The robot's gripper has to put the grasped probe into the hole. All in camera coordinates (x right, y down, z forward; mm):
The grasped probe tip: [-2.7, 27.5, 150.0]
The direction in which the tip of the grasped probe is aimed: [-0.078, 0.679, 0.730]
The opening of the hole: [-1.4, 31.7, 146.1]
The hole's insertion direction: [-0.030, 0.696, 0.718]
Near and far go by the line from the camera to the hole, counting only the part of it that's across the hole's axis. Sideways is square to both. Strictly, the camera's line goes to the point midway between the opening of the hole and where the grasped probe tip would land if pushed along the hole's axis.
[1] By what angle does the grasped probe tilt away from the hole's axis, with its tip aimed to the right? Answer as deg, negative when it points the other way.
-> -3
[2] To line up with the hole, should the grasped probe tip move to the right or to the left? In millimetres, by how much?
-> Right, 1.5 mm
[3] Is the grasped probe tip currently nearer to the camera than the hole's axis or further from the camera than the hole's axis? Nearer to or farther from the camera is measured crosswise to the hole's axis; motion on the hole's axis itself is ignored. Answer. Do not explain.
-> Further
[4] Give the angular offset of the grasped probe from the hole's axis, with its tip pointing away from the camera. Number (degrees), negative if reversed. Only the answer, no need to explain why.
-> 1
